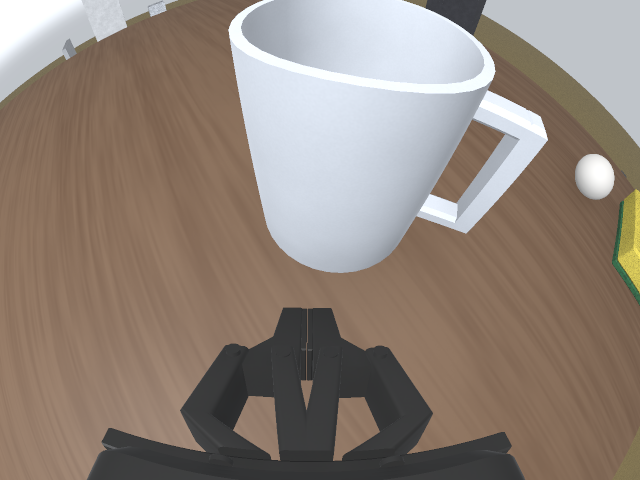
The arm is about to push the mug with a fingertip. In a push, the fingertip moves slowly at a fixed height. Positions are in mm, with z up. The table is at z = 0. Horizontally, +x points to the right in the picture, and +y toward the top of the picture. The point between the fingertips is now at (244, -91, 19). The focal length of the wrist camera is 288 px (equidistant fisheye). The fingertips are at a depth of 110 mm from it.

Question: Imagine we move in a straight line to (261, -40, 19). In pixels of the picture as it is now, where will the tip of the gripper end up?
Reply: (345, 213)

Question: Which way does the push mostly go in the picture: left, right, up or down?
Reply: up

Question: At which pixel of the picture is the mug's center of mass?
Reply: (360, 152)

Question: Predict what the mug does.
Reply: It slides along with almost no turn.

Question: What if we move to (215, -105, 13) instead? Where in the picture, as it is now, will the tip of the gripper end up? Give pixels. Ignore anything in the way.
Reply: (234, 356)

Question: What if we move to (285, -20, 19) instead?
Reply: (389, 181)
